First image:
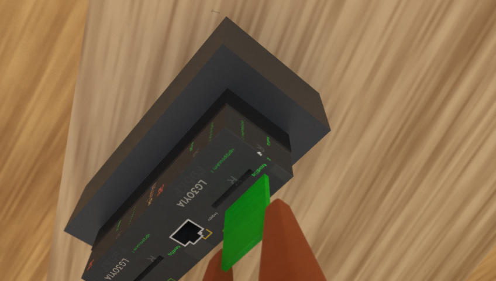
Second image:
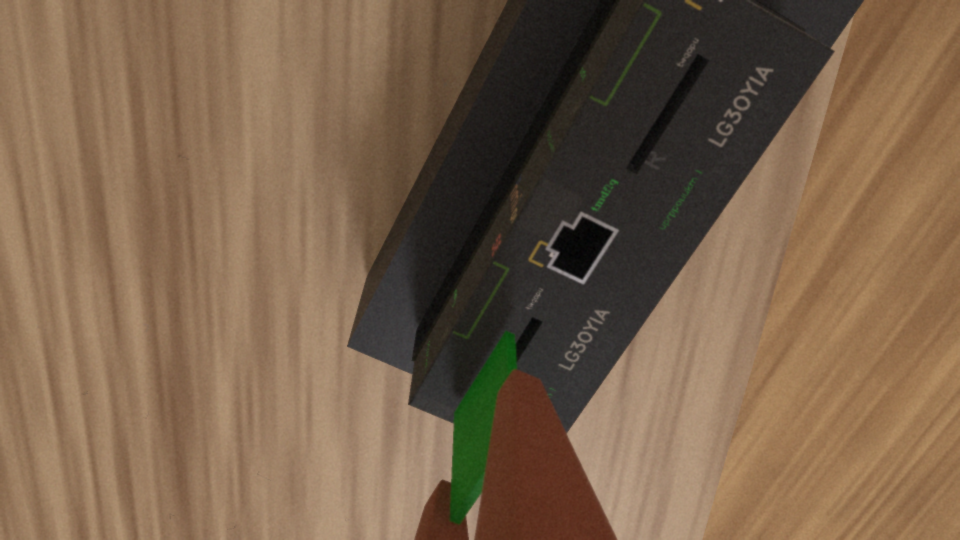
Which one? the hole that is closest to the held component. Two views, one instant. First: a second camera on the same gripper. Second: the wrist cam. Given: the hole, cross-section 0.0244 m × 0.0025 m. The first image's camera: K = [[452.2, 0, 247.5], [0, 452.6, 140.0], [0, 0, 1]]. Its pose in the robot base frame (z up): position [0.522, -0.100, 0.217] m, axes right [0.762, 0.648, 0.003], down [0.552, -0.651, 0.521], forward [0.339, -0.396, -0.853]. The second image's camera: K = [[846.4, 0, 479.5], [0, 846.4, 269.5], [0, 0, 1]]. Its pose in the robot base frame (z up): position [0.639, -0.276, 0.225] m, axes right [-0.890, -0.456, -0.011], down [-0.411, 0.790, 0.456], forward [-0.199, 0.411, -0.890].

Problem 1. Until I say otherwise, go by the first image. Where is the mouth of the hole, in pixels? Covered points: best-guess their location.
[231, 189]

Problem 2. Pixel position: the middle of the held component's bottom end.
[246, 194]

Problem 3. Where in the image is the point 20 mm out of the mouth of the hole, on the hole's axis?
[230, 223]

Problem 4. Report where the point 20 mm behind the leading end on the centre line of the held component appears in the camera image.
[246, 227]

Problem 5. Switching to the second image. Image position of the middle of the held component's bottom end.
[483, 374]

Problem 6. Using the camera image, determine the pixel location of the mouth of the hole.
[510, 362]

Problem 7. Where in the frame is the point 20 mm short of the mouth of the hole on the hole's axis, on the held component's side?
[512, 420]

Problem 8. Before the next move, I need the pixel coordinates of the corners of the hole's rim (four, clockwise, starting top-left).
[532, 316], [543, 321], [489, 406], [478, 402]

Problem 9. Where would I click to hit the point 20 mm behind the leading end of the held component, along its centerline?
[483, 436]

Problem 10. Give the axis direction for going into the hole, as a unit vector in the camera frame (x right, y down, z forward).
[0.01, -0.46, 0.89]

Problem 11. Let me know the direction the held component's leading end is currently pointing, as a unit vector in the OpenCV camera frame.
[0.00, -0.49, 0.87]

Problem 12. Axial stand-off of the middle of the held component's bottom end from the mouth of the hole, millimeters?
3 mm

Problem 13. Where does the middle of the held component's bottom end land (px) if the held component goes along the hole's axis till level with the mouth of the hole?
[483, 366]

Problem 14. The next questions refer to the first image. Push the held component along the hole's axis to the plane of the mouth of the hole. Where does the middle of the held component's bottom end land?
[246, 189]

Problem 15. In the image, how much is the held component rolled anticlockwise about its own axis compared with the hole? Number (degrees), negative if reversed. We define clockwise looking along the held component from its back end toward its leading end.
0

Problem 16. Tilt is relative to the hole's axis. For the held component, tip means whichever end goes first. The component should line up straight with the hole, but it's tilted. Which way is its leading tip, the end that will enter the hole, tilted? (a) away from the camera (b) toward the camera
a

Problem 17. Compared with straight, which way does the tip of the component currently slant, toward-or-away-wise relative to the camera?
Away from the camera

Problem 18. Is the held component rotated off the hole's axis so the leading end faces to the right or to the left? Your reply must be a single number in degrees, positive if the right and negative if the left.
0
